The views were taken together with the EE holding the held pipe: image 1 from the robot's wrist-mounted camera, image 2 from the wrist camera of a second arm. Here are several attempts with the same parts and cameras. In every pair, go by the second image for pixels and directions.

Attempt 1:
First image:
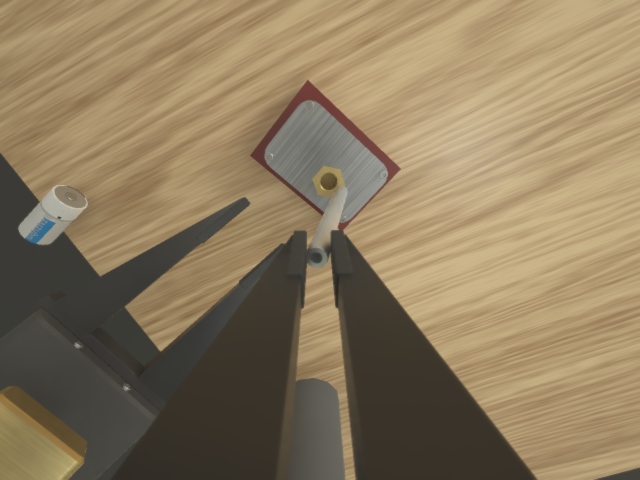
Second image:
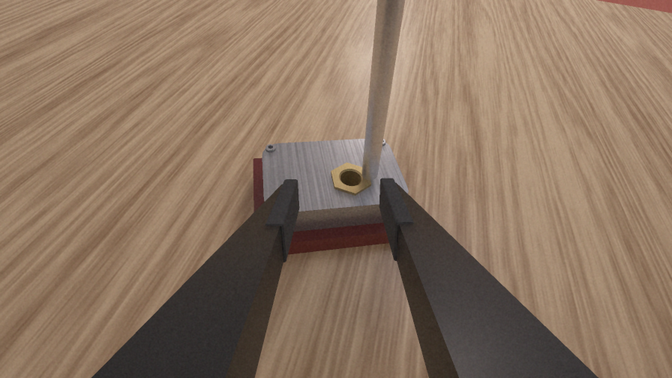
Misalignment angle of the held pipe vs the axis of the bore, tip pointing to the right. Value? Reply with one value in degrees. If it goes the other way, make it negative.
4
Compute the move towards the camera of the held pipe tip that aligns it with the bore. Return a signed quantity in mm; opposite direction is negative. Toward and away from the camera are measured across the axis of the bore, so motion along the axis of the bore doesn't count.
5
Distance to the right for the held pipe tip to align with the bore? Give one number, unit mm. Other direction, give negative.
-11
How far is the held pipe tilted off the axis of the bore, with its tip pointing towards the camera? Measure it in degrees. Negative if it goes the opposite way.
-8
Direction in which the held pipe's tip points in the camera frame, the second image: [0.01, 0.57, 0.82]
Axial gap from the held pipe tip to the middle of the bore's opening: 1 mm

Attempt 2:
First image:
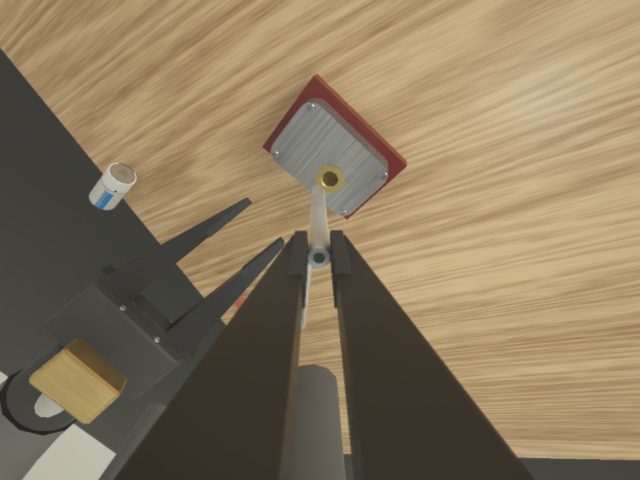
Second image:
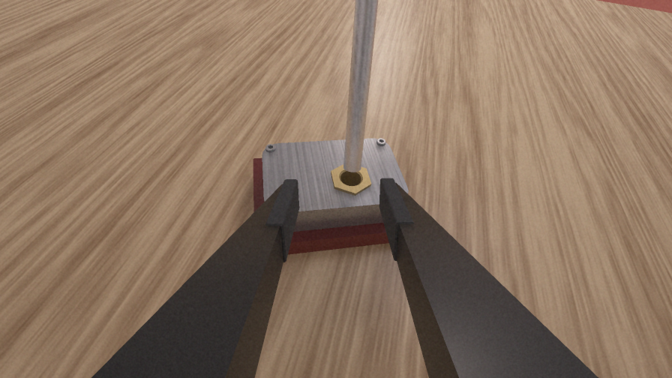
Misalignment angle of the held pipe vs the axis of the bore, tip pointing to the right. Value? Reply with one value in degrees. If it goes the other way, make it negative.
4
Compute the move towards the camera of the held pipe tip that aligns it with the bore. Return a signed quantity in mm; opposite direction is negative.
-7
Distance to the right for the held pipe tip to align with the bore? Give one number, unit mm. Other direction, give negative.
0
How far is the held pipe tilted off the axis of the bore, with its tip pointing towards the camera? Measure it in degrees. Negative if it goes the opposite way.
17
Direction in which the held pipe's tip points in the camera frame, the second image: [-0.05, 0.85, 0.52]
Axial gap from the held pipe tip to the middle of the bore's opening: 15 mm

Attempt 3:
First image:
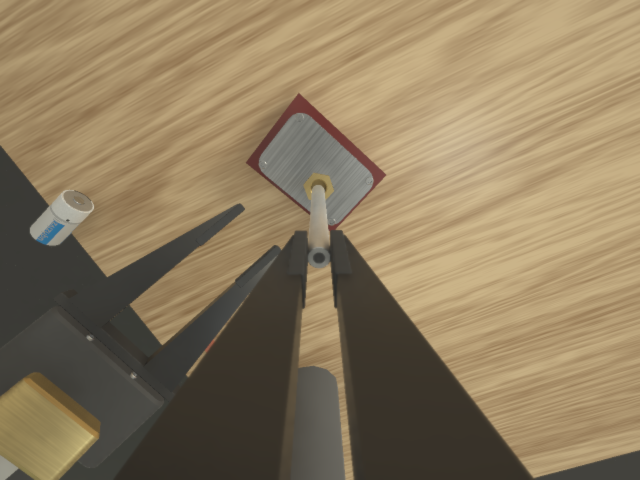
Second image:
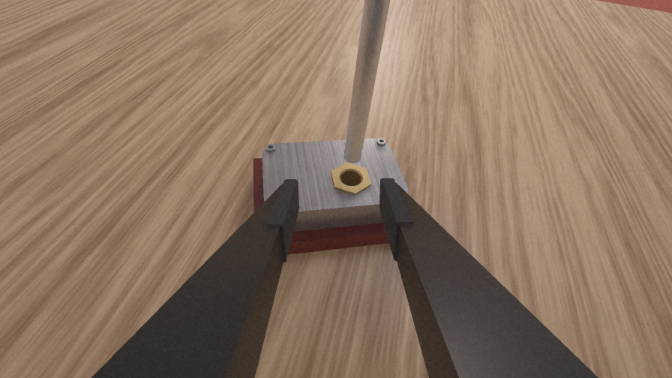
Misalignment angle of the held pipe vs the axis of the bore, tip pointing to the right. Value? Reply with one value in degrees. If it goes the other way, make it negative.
0
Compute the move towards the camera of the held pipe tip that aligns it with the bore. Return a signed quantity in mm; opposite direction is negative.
0
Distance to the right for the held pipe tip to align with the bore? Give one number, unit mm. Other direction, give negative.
1
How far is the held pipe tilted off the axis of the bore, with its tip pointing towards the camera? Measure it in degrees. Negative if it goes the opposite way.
0
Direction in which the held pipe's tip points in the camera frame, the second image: [-0.08, 0.66, 0.74]
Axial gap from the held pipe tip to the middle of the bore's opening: 16 mm
